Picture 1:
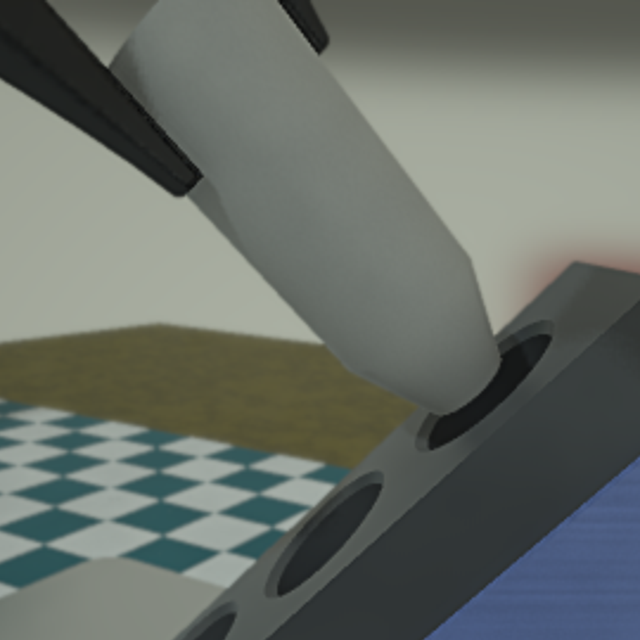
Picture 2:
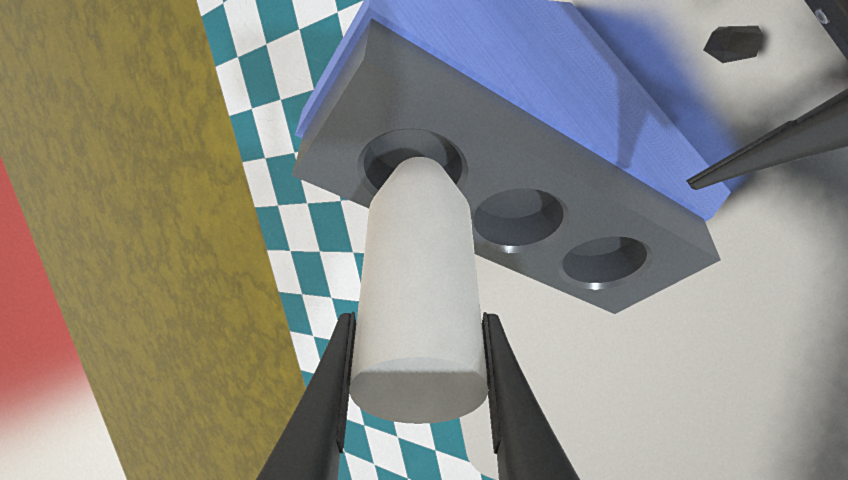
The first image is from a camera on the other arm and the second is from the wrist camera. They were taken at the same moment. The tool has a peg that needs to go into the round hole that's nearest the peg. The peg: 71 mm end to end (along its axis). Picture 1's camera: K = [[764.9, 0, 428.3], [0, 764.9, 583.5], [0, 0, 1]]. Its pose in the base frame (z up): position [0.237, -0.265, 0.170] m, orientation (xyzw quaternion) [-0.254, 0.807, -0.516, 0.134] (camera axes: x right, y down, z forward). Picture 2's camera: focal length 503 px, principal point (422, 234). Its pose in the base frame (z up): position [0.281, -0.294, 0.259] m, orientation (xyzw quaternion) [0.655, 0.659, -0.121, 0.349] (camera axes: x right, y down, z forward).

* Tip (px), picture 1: (466, 384)
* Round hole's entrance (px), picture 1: (481, 385)
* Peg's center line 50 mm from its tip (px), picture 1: (271, 151)
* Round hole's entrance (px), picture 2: (412, 172)
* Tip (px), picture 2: (419, 178)
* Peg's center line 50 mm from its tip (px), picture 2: (419, 311)
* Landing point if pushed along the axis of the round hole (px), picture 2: (420, 172)
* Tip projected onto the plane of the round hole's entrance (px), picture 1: (475, 393)
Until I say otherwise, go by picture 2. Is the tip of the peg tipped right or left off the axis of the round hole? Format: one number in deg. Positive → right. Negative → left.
-1.7
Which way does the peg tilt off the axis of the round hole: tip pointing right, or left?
Left
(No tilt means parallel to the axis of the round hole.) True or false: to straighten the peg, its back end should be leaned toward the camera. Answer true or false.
false
